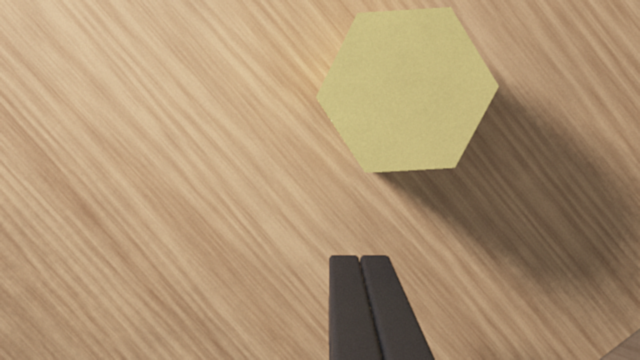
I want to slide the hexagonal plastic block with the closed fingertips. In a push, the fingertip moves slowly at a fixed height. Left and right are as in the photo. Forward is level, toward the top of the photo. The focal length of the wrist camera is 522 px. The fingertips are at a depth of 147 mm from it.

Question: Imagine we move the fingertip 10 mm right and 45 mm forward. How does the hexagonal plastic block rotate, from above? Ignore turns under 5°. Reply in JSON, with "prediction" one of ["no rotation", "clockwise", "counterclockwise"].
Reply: {"prediction": "no rotation"}
